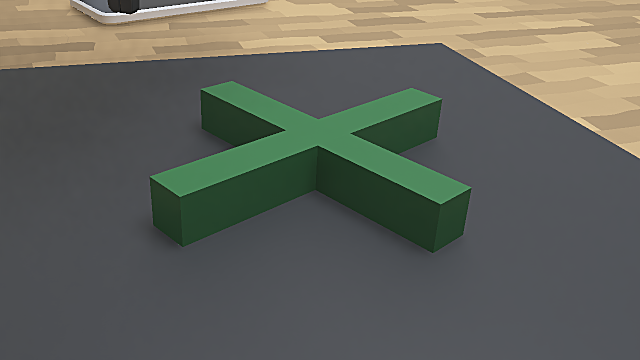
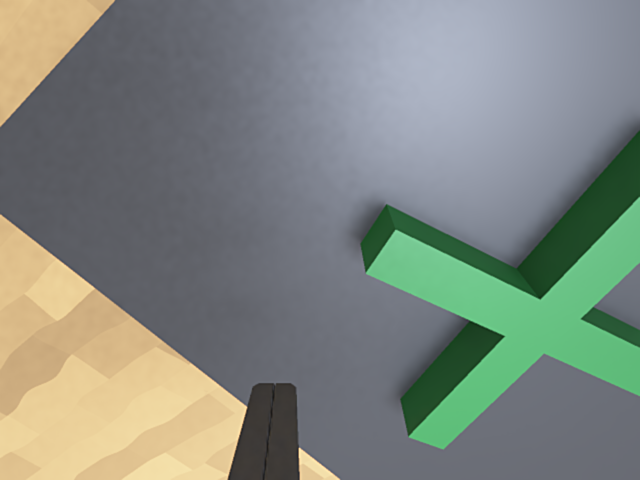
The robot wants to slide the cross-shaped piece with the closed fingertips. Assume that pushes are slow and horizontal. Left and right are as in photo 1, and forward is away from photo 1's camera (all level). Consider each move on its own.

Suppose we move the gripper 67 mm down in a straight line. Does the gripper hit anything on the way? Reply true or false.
true

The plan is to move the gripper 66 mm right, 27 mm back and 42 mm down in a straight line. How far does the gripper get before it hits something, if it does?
About 71 mm

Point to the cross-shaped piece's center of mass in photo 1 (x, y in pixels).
[316, 153]

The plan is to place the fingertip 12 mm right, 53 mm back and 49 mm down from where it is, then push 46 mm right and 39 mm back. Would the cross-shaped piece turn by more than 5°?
Yes

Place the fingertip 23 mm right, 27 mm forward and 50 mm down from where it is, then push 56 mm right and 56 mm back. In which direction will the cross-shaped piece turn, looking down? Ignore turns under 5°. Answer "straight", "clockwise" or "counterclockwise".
straight

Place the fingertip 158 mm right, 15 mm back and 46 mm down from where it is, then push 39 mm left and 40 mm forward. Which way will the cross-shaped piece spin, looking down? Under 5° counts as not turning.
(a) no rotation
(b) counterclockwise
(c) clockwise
b

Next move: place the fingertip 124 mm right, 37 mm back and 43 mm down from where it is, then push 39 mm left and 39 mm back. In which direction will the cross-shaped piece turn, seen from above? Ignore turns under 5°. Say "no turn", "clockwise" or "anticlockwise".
clockwise

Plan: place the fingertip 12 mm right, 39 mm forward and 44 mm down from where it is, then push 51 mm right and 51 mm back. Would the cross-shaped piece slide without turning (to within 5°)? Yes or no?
Yes

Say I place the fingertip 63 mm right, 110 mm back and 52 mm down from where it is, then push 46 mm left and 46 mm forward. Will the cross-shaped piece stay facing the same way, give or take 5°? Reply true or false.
false

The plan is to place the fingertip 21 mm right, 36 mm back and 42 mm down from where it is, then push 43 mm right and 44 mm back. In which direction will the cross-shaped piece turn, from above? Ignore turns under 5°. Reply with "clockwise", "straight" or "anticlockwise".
anticlockwise

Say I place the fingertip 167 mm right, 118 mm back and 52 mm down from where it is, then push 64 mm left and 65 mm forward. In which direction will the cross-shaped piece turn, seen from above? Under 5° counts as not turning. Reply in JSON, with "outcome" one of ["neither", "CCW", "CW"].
{"outcome": "neither"}

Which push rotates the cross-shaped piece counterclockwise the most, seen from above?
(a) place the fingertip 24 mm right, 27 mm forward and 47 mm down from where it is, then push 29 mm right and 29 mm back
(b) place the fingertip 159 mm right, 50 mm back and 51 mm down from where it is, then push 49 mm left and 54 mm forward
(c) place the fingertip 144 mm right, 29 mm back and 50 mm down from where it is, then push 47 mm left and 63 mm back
(b)

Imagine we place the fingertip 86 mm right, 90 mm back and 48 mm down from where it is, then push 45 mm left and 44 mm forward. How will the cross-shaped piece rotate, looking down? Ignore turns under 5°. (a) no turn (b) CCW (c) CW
c
